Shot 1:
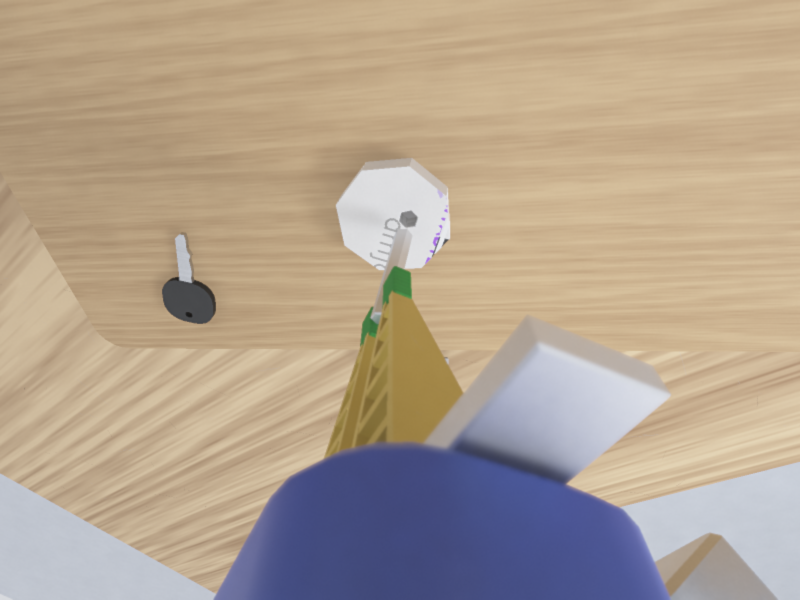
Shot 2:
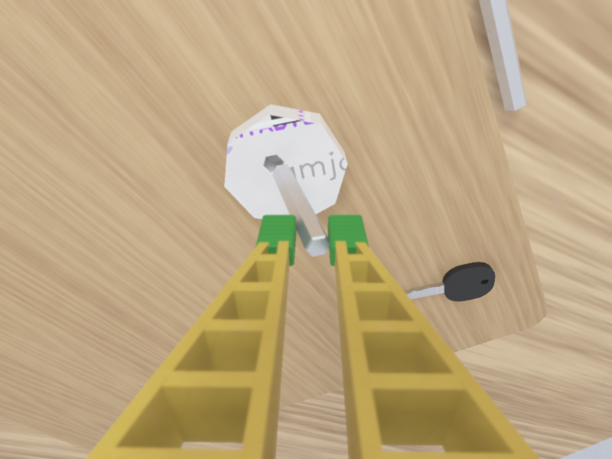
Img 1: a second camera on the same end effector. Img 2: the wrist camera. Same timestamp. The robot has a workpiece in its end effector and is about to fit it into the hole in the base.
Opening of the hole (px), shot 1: (408, 219)
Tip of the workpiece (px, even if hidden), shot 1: (403, 234)
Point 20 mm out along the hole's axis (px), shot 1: (403, 242)
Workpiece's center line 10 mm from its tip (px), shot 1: (399, 250)
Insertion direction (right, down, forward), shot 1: [0.11, -0.57, 0.81]
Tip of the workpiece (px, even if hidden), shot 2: (281, 172)
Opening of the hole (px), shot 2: (273, 164)
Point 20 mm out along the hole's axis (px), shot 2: (271, 192)
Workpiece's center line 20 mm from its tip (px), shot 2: (295, 199)
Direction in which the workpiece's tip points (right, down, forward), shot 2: [-0.27, -0.57, 0.78]
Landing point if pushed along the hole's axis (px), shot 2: (282, 163)
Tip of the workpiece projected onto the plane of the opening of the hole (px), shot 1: (405, 226)
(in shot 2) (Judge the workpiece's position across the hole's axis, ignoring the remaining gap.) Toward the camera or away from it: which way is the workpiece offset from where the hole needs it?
Toward
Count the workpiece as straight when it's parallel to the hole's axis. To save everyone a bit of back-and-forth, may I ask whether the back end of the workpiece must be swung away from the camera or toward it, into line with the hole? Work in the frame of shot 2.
Away
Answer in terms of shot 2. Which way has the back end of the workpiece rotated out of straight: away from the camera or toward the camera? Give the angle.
Toward the camera, 4°
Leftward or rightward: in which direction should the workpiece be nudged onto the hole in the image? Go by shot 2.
Leftward
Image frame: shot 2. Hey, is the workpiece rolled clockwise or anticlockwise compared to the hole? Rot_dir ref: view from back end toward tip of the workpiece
Clockwise
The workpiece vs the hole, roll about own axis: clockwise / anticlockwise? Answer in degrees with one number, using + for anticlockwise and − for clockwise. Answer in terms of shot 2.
-11
